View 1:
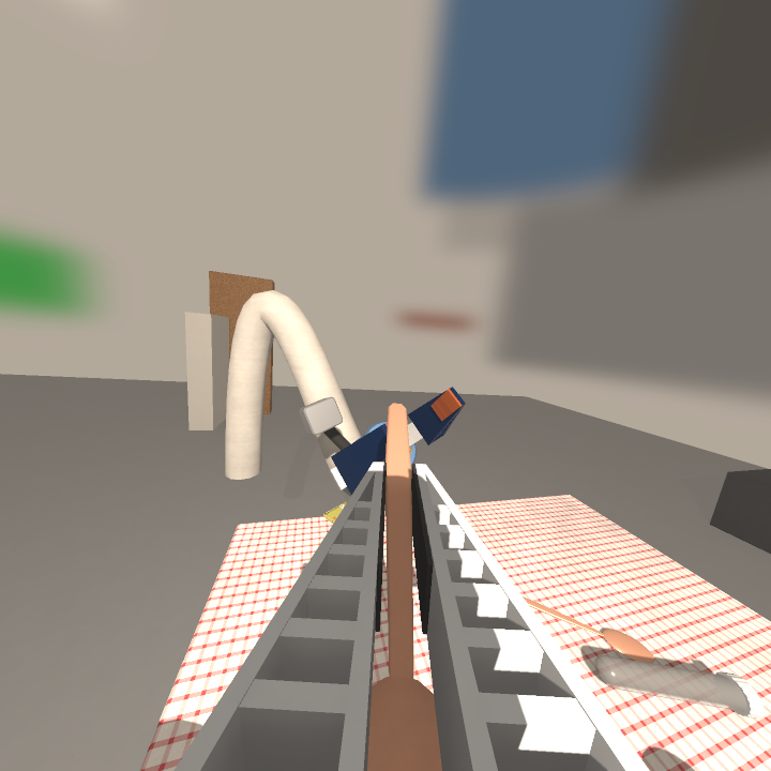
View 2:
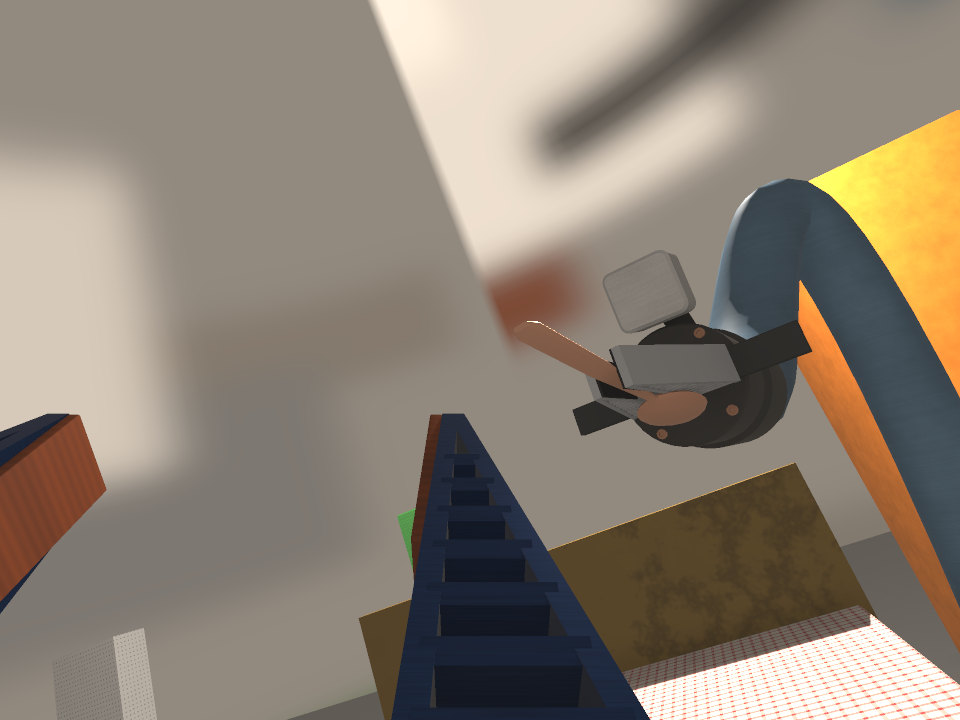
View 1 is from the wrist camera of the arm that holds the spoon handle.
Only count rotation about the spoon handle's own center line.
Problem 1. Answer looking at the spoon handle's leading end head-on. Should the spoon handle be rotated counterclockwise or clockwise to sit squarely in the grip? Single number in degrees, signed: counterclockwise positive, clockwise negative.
-4
